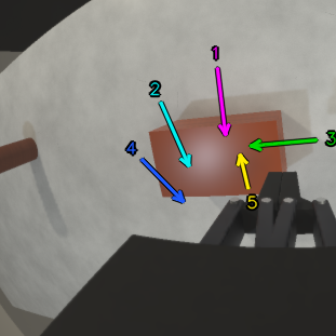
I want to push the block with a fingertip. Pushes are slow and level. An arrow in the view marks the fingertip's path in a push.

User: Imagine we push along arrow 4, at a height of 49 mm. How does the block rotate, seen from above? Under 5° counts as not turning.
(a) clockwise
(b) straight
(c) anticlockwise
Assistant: c
